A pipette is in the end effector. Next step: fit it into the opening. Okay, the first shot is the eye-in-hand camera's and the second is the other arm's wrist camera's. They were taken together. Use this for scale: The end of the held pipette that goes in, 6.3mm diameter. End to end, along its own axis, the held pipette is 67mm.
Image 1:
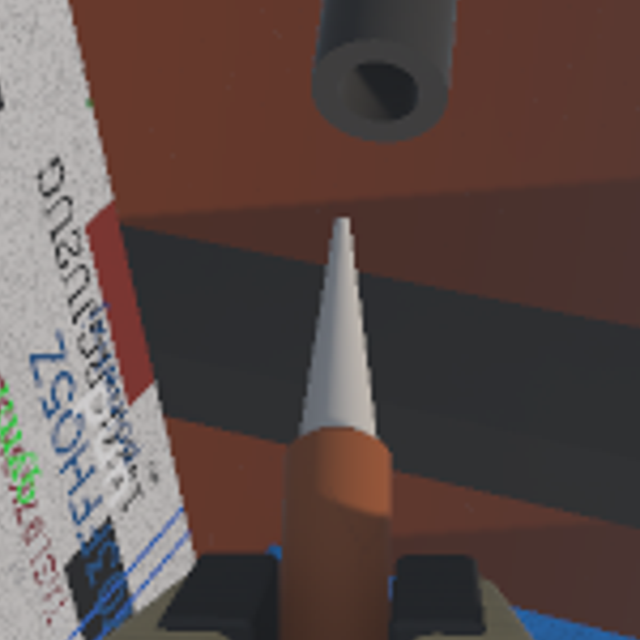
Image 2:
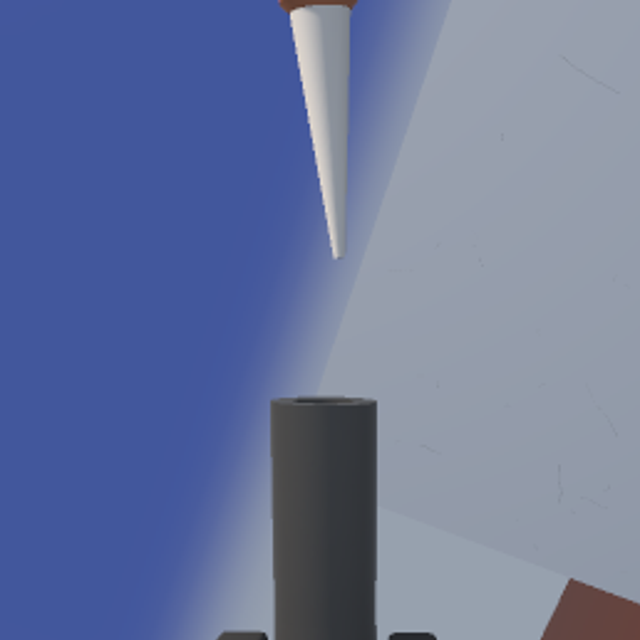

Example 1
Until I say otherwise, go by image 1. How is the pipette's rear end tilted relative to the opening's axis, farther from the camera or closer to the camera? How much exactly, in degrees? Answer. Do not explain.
1° closer
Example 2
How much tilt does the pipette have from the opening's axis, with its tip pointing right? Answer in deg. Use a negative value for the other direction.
-5
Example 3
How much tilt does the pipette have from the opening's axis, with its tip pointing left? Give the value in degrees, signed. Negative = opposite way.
5
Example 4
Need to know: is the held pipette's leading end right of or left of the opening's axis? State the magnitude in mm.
1.8 mm left
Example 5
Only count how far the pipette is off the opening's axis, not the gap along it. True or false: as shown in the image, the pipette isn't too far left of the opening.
False
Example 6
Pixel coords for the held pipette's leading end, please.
[341, 222]
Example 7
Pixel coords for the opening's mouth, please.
[379, 92]
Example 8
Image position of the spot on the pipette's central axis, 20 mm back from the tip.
[338, 409]
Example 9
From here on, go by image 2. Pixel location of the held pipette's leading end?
[339, 257]
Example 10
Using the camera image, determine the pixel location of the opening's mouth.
[323, 400]
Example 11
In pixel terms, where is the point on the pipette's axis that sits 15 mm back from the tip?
[327, 107]
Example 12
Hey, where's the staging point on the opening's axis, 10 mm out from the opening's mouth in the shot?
[323, 308]
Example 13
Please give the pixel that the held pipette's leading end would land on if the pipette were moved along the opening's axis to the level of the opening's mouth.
[340, 401]
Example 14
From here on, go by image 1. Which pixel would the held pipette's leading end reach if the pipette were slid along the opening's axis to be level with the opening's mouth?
[358, 93]
